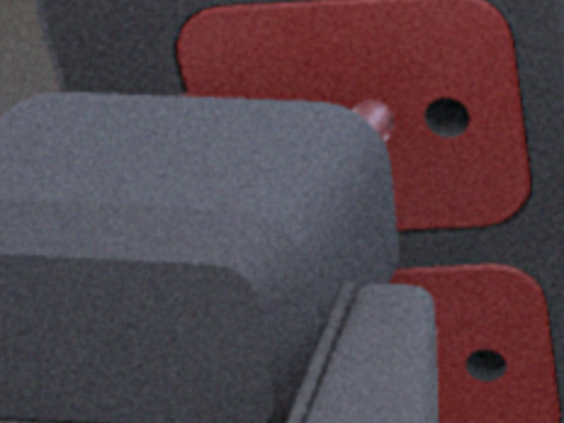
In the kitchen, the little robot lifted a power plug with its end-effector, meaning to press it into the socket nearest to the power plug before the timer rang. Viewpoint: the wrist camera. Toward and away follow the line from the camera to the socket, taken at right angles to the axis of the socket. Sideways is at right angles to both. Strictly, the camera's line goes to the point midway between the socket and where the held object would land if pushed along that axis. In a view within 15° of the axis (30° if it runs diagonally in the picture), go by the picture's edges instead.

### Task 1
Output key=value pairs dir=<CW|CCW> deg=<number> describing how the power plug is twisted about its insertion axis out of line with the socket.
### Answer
dir=CW deg=4

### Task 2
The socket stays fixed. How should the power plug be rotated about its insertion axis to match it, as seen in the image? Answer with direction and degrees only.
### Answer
counterclockwise 4 degrees

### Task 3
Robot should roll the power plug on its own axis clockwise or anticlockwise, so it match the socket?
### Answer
anticlockwise

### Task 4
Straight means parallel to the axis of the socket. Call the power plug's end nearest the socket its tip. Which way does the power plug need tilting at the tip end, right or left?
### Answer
Left

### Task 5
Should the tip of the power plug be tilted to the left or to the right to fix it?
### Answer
The tip should be tilted to the left.

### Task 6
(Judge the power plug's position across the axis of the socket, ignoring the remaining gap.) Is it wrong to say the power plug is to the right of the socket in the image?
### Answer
Yes
